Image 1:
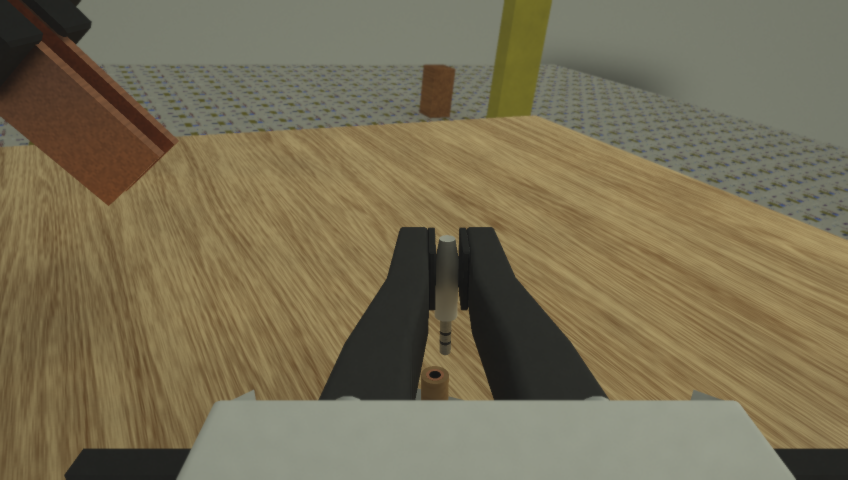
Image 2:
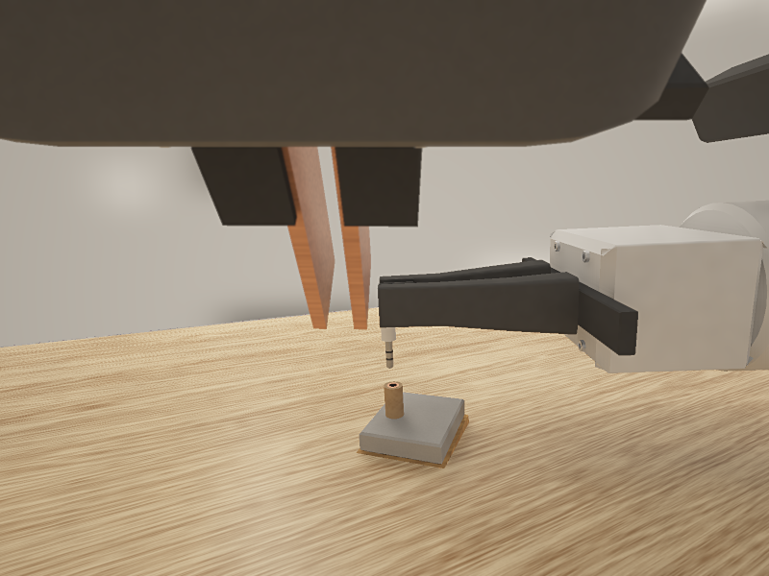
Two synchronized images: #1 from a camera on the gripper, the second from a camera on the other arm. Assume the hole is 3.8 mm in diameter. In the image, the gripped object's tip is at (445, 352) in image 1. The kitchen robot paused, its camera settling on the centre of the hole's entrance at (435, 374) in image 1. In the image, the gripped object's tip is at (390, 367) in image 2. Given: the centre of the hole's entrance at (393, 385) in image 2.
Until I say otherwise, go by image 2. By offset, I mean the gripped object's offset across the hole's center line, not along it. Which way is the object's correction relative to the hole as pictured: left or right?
Right

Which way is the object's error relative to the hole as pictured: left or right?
Left

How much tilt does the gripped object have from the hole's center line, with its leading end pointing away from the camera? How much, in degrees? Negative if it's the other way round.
0

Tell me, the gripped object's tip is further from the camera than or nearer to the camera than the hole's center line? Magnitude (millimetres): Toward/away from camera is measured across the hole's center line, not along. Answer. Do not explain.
Further, 3.1 mm

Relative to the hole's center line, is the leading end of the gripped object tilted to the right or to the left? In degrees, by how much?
0°
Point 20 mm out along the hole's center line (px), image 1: (435, 321)
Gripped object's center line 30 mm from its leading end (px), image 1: (446, 268)
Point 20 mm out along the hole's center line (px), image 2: (390, 344)
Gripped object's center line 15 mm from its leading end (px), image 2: (388, 337)
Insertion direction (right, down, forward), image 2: [0.06, 0.98, 0.21]
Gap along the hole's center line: 7.7 mm
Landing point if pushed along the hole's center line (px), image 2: (390, 382)
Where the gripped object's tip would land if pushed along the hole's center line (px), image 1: (444, 372)

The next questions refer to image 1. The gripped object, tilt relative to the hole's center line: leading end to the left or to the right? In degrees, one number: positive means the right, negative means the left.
0

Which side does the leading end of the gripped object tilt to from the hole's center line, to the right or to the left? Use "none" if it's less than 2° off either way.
none

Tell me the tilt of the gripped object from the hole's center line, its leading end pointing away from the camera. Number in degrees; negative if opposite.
0
